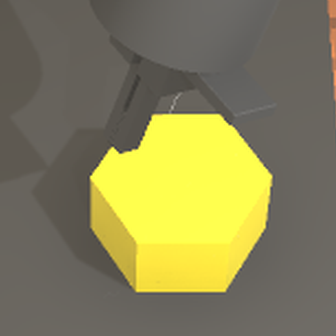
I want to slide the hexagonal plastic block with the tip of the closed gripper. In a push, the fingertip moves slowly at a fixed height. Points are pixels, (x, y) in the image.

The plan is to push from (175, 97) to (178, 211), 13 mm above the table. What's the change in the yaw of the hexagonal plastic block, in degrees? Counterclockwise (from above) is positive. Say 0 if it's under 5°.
0

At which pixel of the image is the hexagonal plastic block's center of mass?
(179, 202)

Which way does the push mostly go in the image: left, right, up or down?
down
